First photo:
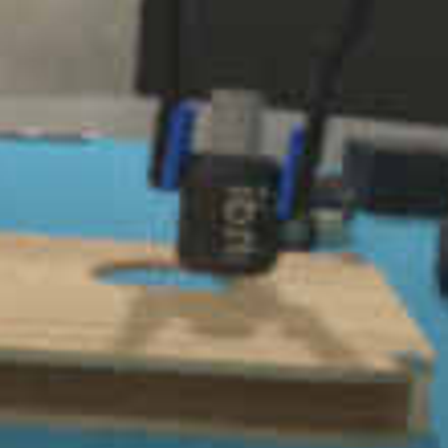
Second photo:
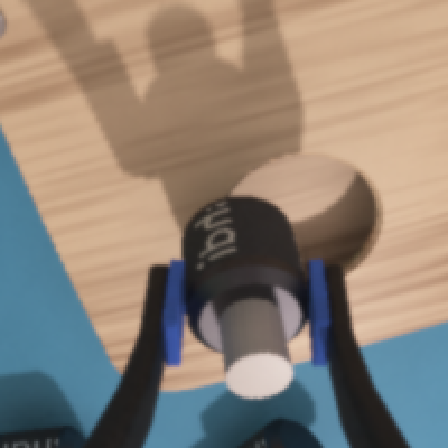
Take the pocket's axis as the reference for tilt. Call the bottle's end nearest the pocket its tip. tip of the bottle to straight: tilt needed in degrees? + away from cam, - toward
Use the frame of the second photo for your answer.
+3°
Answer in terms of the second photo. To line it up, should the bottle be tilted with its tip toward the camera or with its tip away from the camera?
Tilt it 3° with its tip away from the camera.
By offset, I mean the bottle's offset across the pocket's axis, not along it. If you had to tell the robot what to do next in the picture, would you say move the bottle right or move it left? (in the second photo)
I'd say move it right.
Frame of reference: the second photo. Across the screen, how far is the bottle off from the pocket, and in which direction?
11.9 mm to the left
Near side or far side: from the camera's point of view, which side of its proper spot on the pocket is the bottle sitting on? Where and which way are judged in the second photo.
Near side
